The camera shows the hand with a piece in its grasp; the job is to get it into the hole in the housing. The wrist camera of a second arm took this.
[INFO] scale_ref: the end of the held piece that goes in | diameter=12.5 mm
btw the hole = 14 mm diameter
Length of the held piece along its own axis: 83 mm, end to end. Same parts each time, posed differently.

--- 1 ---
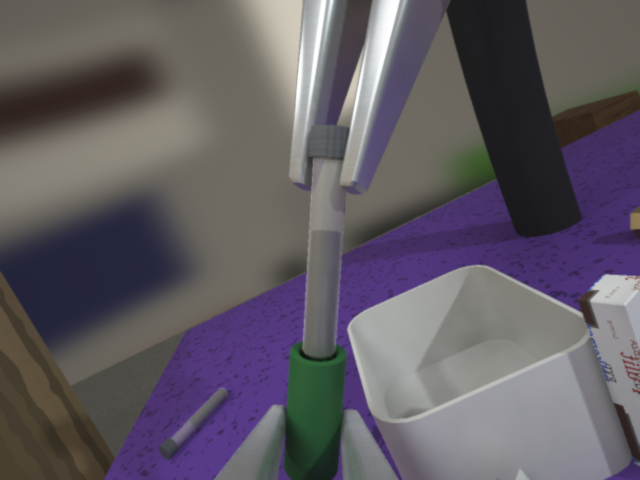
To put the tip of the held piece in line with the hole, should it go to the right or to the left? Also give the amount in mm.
Left, 0.2 mm
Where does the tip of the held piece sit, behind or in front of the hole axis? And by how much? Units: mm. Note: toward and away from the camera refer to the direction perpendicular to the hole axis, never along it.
Behind, 0.1 mm
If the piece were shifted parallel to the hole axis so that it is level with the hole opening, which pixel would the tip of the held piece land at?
(318, 351)

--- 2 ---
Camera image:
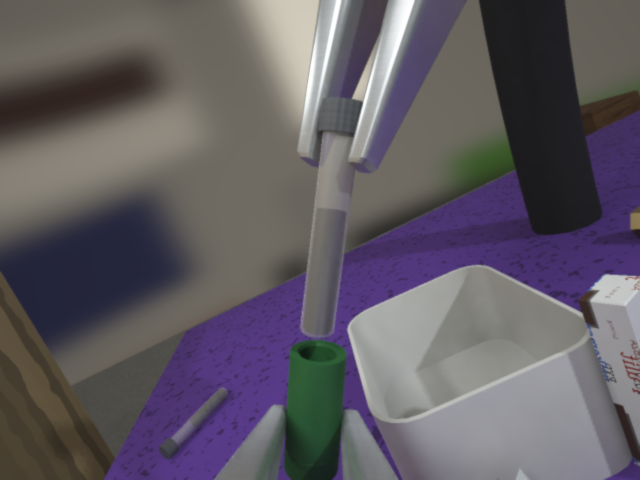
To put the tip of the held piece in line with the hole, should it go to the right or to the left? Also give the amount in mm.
Right, 1.1 mm
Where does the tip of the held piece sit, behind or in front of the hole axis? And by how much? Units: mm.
In front, 1.6 mm
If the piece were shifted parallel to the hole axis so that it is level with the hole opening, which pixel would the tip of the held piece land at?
(315, 353)

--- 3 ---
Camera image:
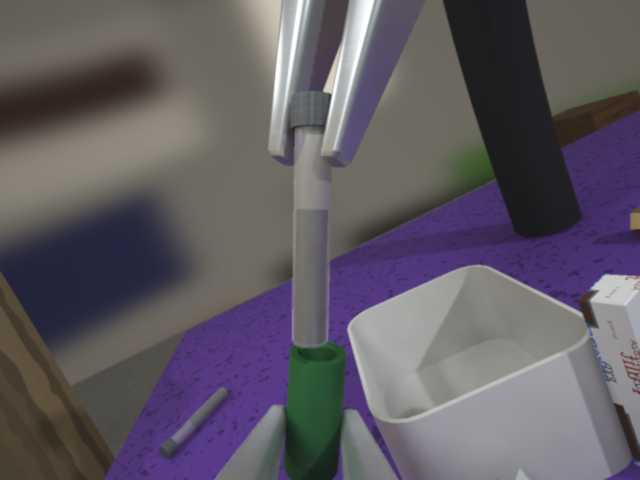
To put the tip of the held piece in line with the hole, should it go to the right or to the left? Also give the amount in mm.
Right, 3.3 mm
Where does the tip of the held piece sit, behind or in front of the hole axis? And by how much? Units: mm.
In front, 11.9 mm
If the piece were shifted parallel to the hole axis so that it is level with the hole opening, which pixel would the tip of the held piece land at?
(308, 366)

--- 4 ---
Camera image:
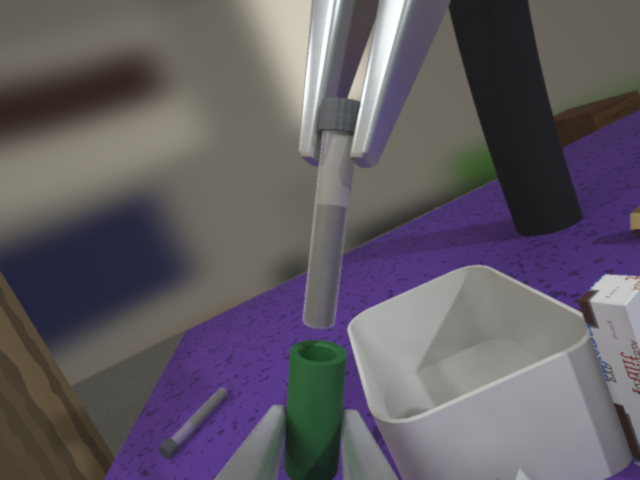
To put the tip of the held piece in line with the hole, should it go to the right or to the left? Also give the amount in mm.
Right, 0.6 mm
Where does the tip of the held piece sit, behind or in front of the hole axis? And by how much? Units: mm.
Behind, 3.5 mm
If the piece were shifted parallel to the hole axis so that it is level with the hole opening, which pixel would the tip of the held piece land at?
(316, 347)

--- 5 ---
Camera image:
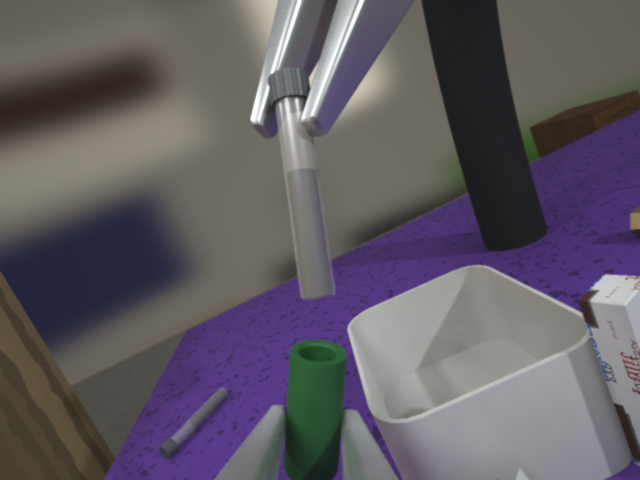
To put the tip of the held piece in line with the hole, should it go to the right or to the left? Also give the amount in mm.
Right, 1.1 mm
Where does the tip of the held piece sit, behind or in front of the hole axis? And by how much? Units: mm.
In front, 6.3 mm
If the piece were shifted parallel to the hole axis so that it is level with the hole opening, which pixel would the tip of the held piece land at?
(314, 359)

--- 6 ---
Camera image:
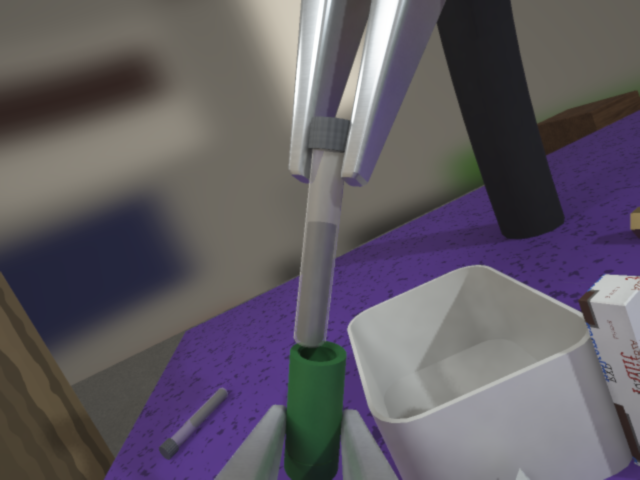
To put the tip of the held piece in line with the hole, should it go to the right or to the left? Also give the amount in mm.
Right, 3.6 mm
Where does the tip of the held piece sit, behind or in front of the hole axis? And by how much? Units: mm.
Behind, 2.7 mm
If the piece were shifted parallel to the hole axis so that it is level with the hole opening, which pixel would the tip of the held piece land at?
(309, 348)

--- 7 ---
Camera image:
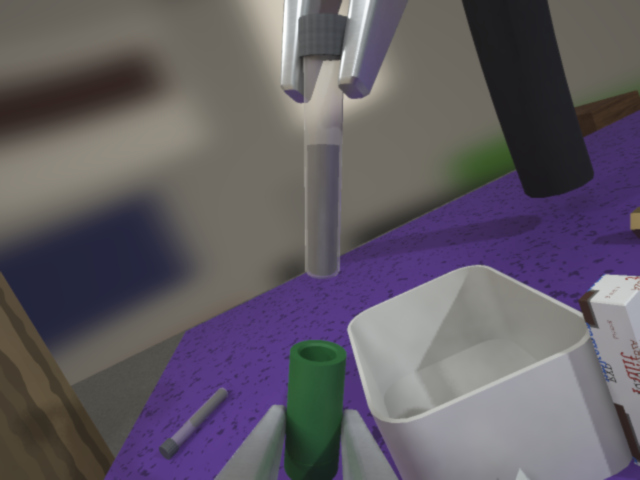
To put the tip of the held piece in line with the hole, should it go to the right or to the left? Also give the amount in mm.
Right, 0.3 mm
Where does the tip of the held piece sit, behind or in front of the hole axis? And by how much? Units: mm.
In front, 0.5 mm
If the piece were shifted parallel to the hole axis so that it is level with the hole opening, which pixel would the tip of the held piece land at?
(317, 352)

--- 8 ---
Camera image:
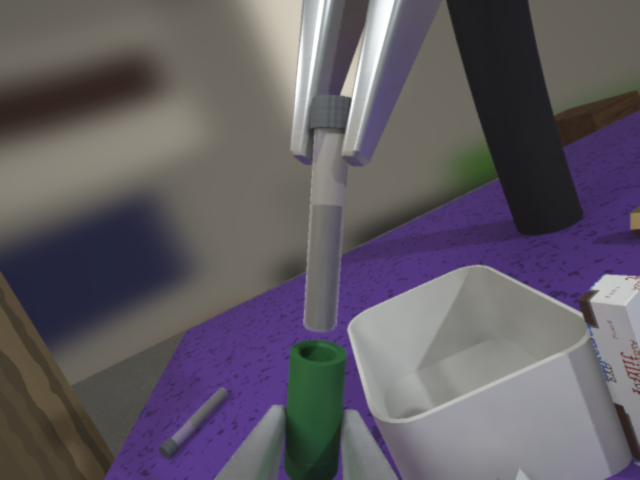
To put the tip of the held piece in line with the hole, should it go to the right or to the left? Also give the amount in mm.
0.0 mm
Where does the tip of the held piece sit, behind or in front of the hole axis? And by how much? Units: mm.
0.0 mm
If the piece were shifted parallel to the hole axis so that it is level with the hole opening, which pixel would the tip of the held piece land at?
(318, 351)
